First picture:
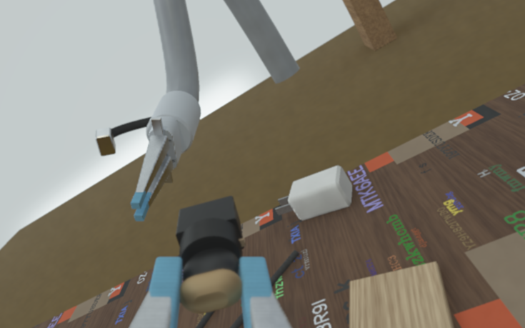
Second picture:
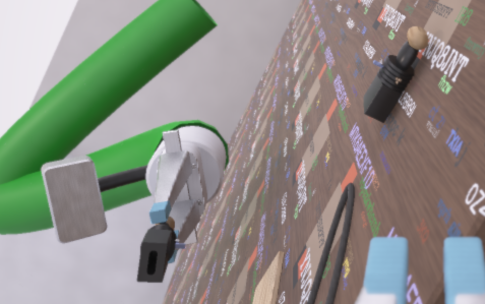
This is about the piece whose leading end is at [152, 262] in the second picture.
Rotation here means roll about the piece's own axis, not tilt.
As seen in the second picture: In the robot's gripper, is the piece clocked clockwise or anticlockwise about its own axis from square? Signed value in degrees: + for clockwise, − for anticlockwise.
16
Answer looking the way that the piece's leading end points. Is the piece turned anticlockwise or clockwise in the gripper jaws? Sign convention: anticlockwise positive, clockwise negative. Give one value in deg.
16
